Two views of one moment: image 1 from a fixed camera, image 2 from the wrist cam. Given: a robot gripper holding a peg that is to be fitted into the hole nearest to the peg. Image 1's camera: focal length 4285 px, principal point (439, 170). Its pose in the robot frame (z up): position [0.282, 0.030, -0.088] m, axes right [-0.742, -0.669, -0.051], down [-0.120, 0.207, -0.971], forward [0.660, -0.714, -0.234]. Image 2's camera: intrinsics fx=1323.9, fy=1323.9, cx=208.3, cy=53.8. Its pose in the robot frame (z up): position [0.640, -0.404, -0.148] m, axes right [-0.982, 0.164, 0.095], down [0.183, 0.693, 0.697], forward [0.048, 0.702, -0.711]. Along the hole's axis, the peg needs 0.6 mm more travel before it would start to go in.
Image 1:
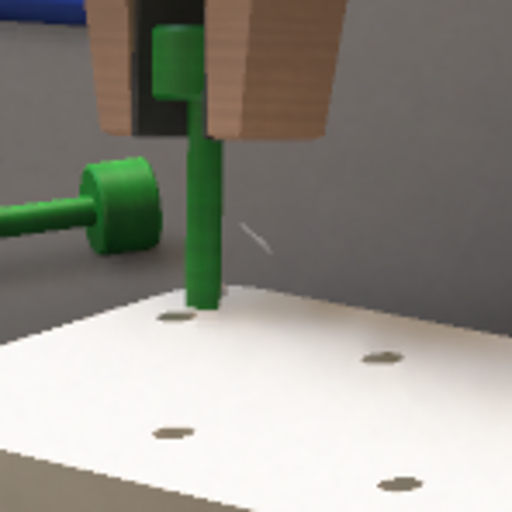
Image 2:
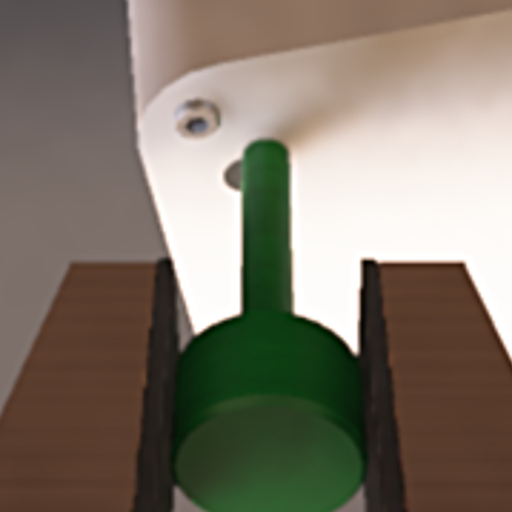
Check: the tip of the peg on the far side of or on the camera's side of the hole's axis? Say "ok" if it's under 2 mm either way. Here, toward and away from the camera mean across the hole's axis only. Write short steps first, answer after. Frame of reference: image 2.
Image 2: tip at (266, 157), hole at (250, 174)
Image 1: tip at (202, 308), hole at (177, 316)
Let g be the gap along the axis, d the offset away from image 2's camera, and s the offset to the right in image 2
s ≈ 1.6 mm
In image 2 it looks -1.2 mm out along the axis: 0.77 g + 0.64 d - 0.01 s = -1.2
In image 1 it looks 0.8 mm out along the axis: 0.96 g - 0.17 d - 0.2 s = 0.8
Solving: g = 0.7 mm, d = -2.7 mm
Answer: camera's side
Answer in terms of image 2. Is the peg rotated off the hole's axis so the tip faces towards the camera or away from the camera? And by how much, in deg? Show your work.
If it were straight, the peg would be seen about 50° from end-on
It's seen about 38° from end-on
Its back end leans 50 - 38 = 12° towards the camera, so its tip points away from the camera
Answer: 12 degrees away
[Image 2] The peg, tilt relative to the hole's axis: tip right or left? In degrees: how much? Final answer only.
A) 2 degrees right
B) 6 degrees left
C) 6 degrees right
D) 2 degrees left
C
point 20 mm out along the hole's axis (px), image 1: (166, 153)
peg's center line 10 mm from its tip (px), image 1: (204, 224)
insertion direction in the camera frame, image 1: [0.05, 0.97, 0.23]
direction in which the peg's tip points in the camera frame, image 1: [-0.02, 1.00, 0.02]
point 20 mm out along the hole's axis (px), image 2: (280, 368)
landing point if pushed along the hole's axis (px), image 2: (265, 152)
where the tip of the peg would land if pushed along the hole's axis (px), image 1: (202, 313)
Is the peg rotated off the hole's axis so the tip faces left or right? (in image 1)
left
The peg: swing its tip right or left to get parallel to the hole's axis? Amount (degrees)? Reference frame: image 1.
5 degrees right
